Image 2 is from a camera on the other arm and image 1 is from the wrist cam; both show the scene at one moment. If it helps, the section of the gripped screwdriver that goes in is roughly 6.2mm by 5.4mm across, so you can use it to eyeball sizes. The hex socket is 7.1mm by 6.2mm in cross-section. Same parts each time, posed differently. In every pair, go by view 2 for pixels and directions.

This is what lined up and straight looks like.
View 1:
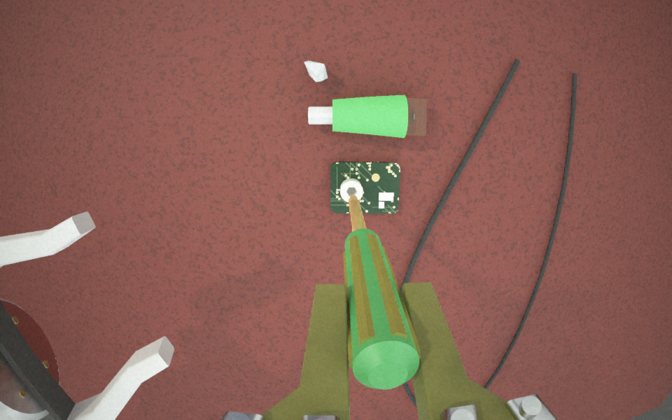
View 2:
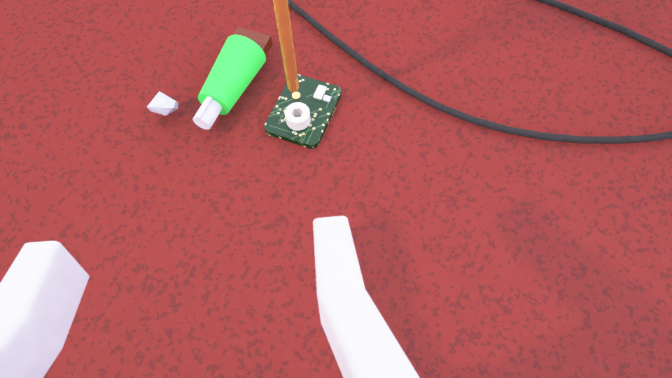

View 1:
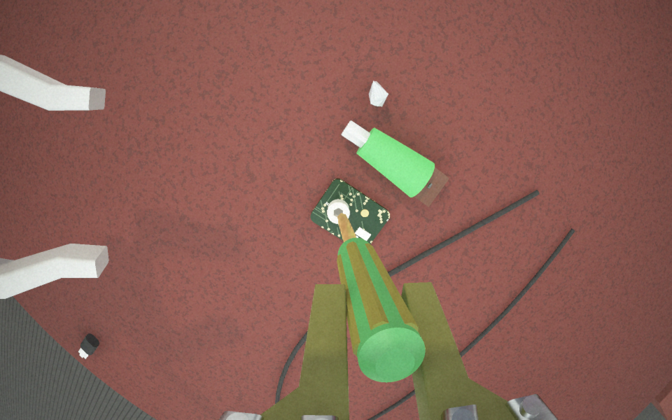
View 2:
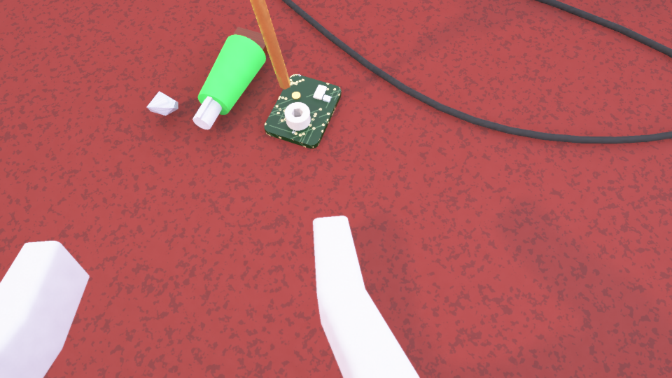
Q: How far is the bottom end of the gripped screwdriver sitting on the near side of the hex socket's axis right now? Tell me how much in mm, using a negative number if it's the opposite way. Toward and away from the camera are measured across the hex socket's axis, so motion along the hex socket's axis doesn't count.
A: -1.9
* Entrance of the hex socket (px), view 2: [297, 112]
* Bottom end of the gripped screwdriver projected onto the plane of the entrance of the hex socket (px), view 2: [289, 110]

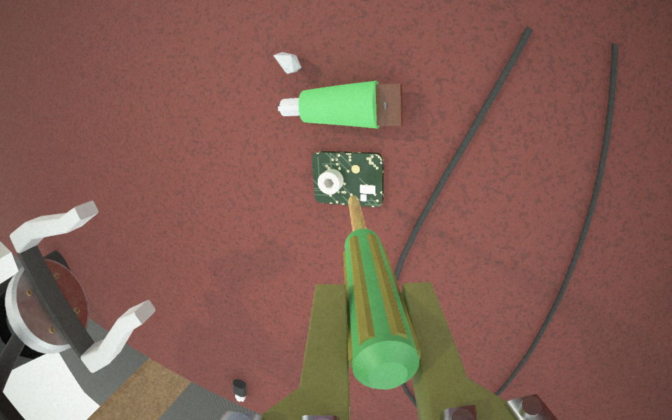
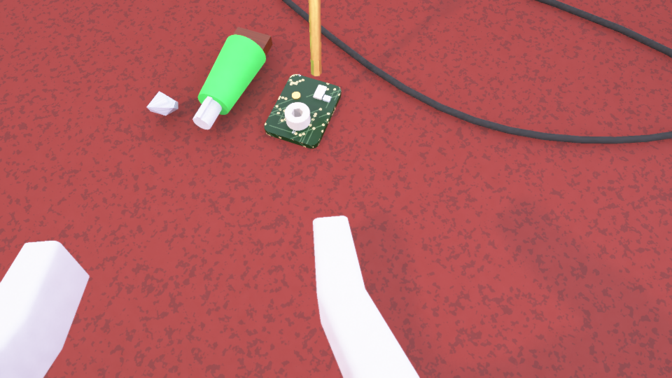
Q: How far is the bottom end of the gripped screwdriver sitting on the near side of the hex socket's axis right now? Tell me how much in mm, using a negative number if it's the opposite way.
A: -15.9
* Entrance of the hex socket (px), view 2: [297, 112]
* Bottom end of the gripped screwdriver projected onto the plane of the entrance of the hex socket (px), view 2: [317, 88]
